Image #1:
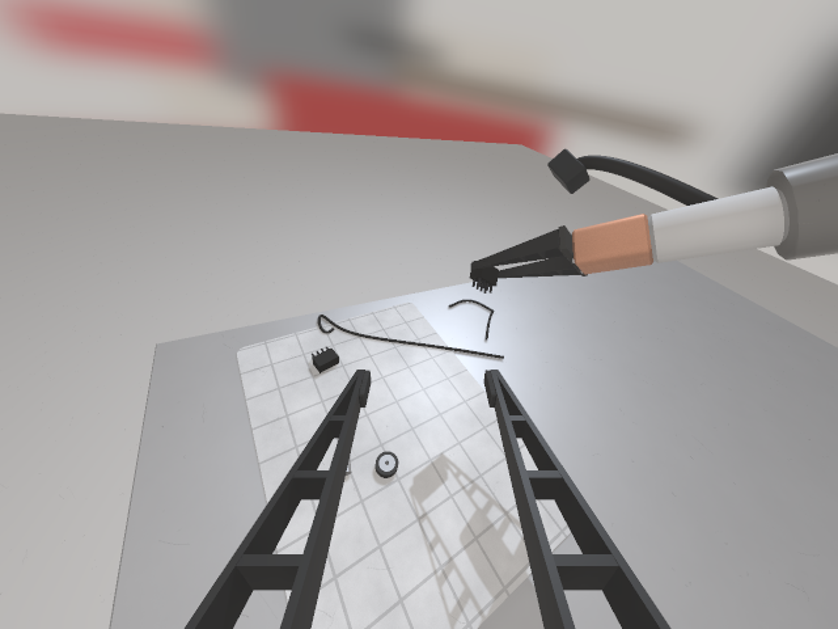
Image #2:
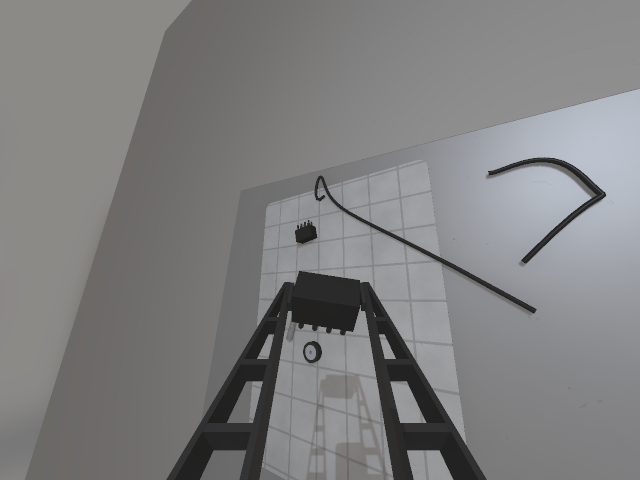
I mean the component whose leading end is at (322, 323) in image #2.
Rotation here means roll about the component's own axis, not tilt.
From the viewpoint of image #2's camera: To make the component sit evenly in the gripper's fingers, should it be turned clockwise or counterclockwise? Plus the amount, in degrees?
counterclockwise, 7 degrees
